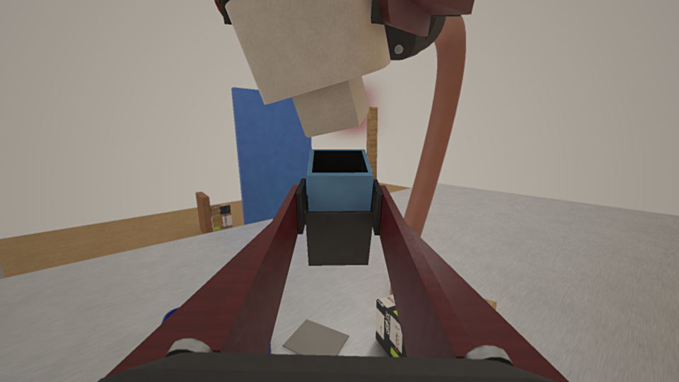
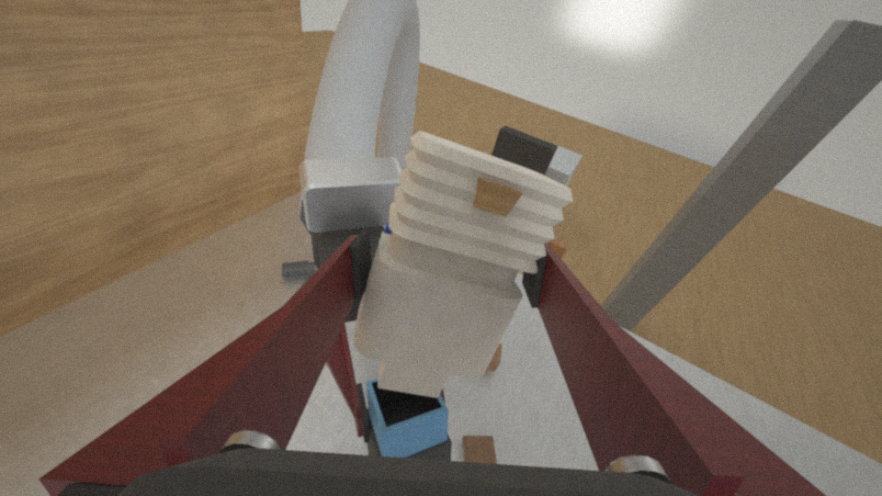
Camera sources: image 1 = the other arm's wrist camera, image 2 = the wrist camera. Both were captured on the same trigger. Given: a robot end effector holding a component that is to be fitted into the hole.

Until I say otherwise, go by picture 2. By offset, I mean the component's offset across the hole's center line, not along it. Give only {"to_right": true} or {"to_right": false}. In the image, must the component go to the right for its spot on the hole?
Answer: {"to_right": false}

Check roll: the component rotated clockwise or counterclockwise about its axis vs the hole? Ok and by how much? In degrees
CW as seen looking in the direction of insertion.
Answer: clockwise, 18 degrees

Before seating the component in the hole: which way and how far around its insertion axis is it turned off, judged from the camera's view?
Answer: clockwise 18°

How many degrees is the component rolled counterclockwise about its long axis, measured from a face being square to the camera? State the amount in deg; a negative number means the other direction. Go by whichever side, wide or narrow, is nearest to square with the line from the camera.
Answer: +17

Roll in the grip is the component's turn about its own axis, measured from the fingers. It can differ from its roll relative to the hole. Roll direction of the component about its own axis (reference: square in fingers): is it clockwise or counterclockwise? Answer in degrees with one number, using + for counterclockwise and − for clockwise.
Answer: +10

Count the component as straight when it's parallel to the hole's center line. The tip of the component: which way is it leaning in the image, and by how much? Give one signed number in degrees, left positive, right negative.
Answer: 18°

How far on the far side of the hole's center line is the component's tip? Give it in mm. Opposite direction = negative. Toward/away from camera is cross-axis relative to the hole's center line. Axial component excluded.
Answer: -3

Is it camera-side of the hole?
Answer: Yes.
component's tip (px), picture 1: (339, 124)
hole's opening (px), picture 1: (338, 160)
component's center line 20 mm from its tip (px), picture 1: (324, 73)
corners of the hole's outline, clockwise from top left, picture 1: (314, 150), (361, 150), (368, 172), (311, 173)
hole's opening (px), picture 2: (405, 394)
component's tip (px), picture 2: (406, 370)
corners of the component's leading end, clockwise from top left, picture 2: (381, 346), (430, 356), (435, 397), (378, 388)
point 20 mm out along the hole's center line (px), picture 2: (404, 355)
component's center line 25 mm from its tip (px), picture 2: (427, 317)
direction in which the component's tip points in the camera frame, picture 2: [-0.32, 0.88, 0.34]
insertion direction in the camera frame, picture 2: [-0.02, 0.92, 0.39]
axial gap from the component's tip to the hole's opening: 15 mm
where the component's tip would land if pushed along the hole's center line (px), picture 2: (407, 399)
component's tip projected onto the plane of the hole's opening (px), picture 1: (338, 157)

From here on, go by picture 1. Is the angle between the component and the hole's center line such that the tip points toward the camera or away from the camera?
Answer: toward

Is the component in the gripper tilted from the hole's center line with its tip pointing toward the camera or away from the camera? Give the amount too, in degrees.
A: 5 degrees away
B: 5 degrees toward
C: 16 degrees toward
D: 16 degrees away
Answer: B

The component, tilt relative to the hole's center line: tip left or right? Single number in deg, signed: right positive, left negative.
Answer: +17

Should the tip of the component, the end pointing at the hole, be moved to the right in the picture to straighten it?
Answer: No
